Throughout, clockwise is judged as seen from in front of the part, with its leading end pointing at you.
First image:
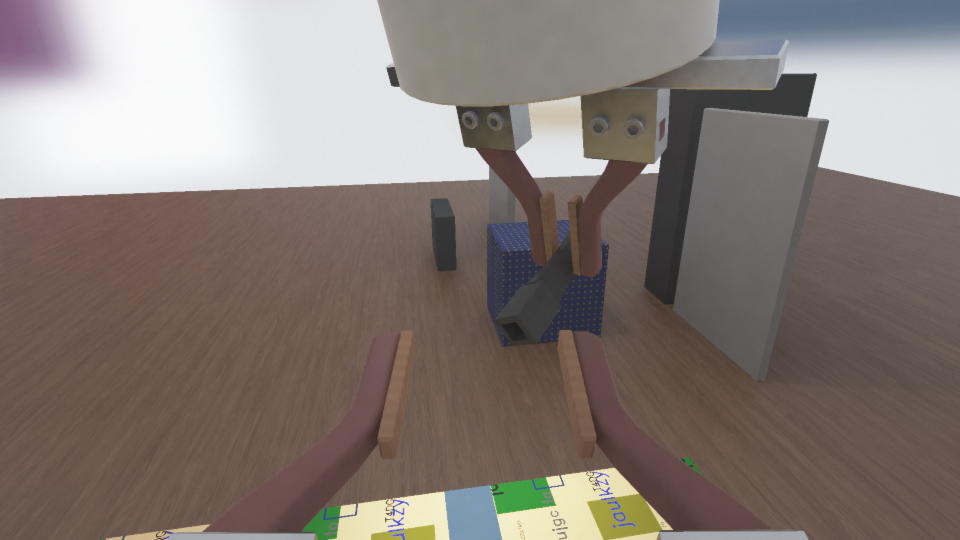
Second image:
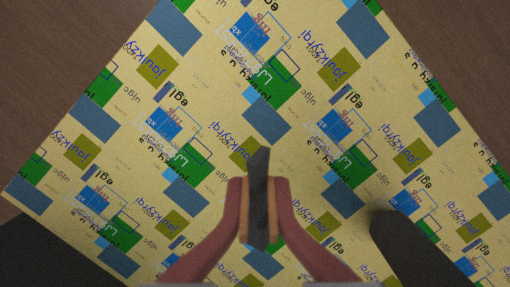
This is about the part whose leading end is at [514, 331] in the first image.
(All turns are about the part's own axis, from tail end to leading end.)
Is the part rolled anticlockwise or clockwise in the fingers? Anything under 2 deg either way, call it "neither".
anticlockwise
